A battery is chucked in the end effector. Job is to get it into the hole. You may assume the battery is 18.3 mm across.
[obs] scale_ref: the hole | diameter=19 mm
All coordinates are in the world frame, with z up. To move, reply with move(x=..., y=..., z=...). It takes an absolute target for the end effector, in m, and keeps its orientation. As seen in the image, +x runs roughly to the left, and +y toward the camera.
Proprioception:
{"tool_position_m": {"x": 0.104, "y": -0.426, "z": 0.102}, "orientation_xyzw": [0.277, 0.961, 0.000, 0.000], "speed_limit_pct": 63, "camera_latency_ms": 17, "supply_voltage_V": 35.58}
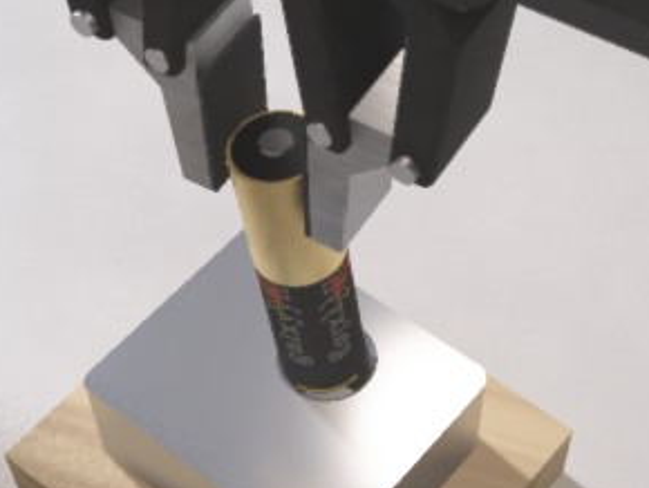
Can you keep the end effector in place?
move(x=0.104, y=-0.426, z=0.102)
